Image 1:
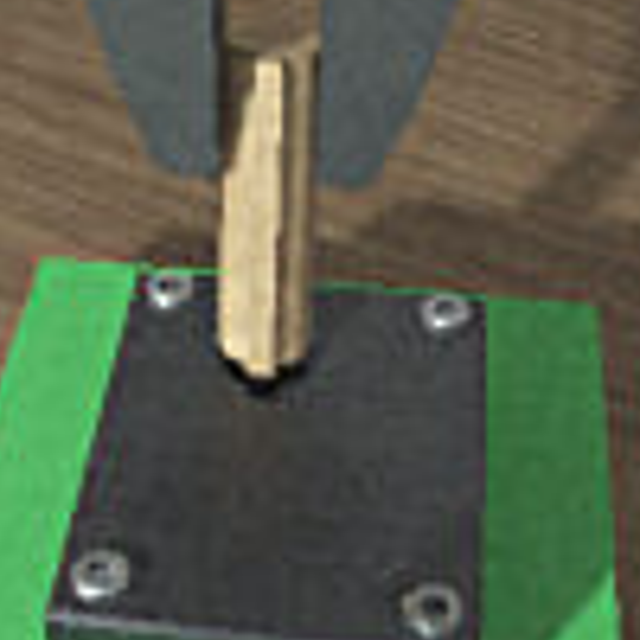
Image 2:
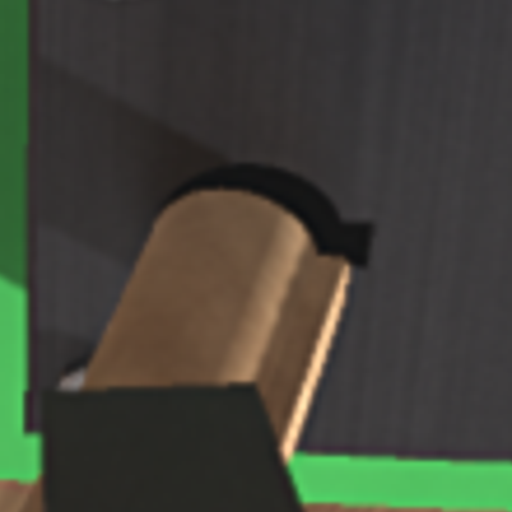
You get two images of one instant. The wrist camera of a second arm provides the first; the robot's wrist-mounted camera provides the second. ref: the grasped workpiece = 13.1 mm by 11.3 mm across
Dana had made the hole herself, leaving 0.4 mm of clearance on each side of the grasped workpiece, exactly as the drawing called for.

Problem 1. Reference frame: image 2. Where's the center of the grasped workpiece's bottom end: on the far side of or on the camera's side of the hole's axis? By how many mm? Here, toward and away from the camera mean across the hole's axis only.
Far side, 0.7 mm
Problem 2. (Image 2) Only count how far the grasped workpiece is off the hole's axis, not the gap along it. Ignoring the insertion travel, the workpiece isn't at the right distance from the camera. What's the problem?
It's too far from the camera.
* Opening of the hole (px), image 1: [268, 354]
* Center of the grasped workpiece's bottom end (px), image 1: [264, 342]
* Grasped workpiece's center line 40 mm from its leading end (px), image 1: [274, 46]
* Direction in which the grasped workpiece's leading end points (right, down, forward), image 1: [0.02, 0.87, 0.49]
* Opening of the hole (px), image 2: [249, 239]
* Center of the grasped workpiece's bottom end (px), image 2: [235, 256]
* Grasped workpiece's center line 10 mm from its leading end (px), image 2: [197, 348]
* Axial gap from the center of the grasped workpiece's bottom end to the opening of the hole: 1.1 mm
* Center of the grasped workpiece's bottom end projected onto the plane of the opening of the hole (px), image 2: [236, 246]
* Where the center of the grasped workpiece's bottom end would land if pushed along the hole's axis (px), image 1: [264, 349]
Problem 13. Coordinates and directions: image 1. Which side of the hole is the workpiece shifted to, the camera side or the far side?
The far side, 0.9 mm.
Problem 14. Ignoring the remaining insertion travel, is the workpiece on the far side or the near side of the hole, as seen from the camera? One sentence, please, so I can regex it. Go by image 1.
It is on the far side.
